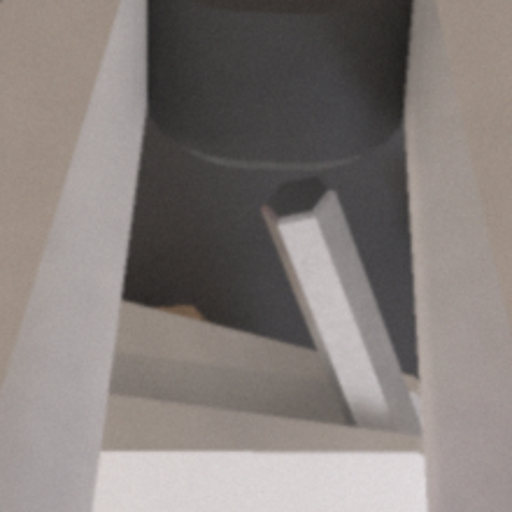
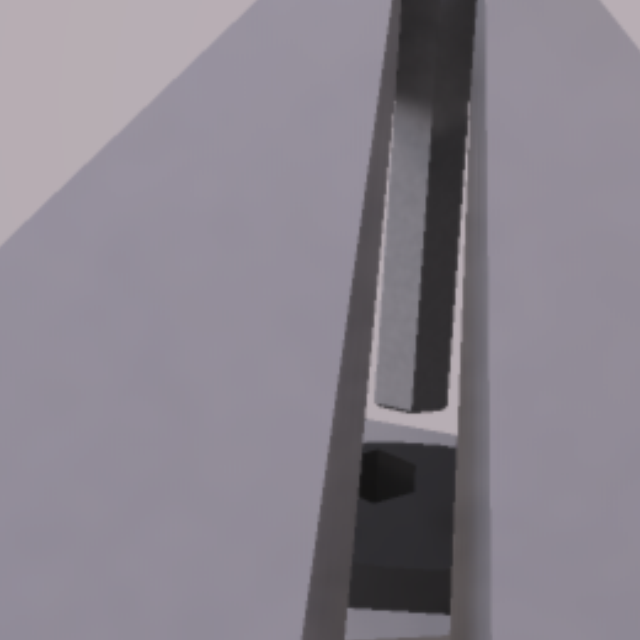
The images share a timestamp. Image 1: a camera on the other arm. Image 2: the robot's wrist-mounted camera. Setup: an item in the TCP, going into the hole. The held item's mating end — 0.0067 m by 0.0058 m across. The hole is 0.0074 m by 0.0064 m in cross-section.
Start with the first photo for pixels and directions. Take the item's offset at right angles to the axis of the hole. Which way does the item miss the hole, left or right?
left

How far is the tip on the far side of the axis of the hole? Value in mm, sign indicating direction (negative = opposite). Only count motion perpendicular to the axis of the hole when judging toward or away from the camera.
2

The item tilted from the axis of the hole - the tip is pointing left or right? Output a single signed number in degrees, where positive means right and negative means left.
-19

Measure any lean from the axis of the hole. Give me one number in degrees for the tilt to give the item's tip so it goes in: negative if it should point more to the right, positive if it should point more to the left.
-19°
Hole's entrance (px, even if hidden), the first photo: (314, 135)
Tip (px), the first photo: (296, 197)
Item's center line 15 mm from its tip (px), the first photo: (345, 325)
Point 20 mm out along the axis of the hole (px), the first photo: (304, 321)
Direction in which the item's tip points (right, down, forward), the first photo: [-0.31, -0.78, -0.55]
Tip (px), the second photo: (410, 403)
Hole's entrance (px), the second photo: (376, 475)
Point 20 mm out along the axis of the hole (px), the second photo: (387, 267)
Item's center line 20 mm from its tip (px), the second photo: (427, 157)
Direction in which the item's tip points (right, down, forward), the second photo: [-0.07, 0.99, 0.13]
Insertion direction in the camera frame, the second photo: [-0.06, 0.89, 0.45]
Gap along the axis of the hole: 8 mm
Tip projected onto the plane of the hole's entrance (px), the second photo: (404, 486)
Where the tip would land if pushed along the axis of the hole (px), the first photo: (300, 118)
